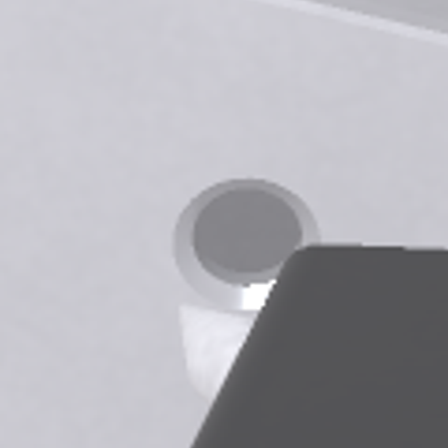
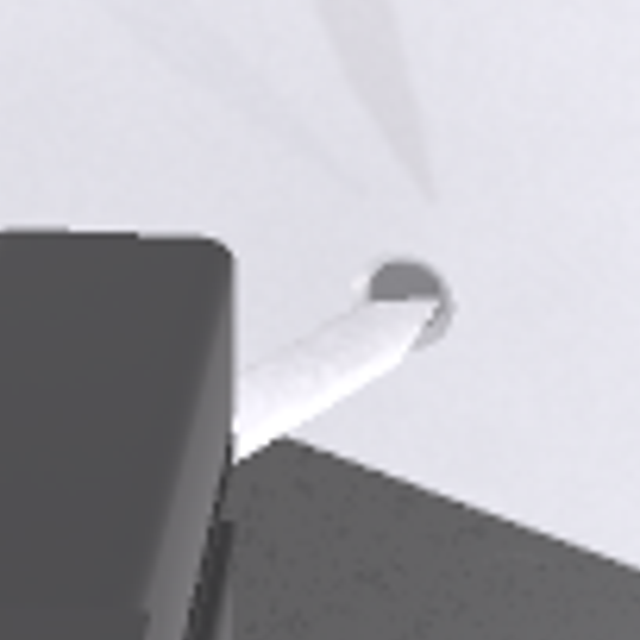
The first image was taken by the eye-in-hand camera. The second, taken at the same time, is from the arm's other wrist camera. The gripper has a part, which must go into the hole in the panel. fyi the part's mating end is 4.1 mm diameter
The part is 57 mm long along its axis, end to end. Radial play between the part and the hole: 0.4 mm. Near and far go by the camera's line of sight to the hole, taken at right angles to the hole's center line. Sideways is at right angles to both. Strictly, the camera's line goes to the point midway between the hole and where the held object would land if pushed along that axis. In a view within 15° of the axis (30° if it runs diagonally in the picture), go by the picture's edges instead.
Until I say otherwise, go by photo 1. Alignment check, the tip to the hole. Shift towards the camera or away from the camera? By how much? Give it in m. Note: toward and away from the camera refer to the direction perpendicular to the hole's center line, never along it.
0.0020 m towards

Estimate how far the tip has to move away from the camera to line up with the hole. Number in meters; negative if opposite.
-0.0020

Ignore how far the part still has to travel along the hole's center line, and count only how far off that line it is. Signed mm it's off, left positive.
2.5 mm

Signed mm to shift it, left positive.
-2.5 mm

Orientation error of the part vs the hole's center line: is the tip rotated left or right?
left

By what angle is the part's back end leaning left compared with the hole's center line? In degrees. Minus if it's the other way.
-22

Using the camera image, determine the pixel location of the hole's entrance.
[247, 244]

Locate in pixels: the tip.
[184, 310]

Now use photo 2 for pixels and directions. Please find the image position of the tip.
[434, 302]

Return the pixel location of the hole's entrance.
[401, 302]

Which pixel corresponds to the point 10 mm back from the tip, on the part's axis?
[336, 359]

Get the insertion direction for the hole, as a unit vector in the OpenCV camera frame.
[0.14, -0.34, 0.93]

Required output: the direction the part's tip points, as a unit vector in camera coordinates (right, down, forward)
[0.50, -0.28, 0.82]

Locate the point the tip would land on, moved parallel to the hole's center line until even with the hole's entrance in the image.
[445, 281]

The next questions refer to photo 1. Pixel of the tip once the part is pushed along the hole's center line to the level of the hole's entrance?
[187, 281]
